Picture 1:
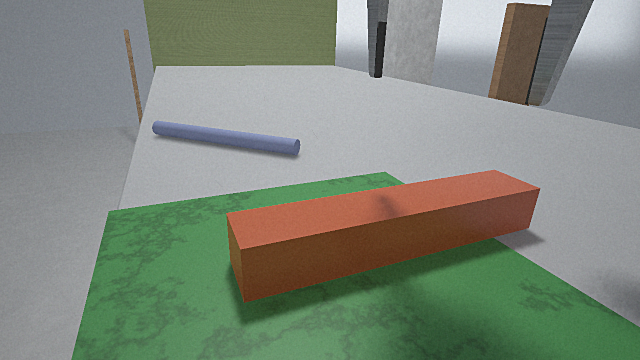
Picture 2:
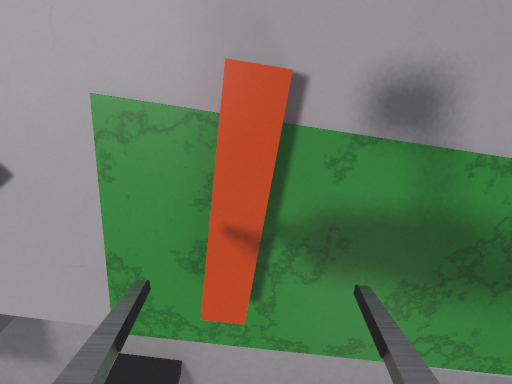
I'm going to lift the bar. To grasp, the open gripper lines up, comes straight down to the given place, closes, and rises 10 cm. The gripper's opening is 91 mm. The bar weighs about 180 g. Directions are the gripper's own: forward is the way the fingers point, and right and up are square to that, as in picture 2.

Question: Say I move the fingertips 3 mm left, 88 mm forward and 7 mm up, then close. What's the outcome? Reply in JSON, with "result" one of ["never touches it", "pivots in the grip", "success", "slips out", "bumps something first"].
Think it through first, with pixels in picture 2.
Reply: Open fingertips: (187, 189) and (312, 192)
Their height above the table: 6 mm
Way in: clear.
The fingers overlap it by 24 mm from their tips.
Width at the pads: 37 mm
Once gripped, the pads press on it about 10° from head-on.
Weight: about 180 g
Center of mass: (238, 210), 11 mm horizontally from the middle of where it's gripped
The pads can hold that.
Answer: {"result": "success"}

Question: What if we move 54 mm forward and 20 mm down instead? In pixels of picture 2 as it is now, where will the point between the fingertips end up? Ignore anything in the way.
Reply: (253, 250)

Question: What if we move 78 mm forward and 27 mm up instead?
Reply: (255, 170)

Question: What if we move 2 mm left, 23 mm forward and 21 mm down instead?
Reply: (248, 284)

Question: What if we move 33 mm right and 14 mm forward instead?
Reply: (320, 267)
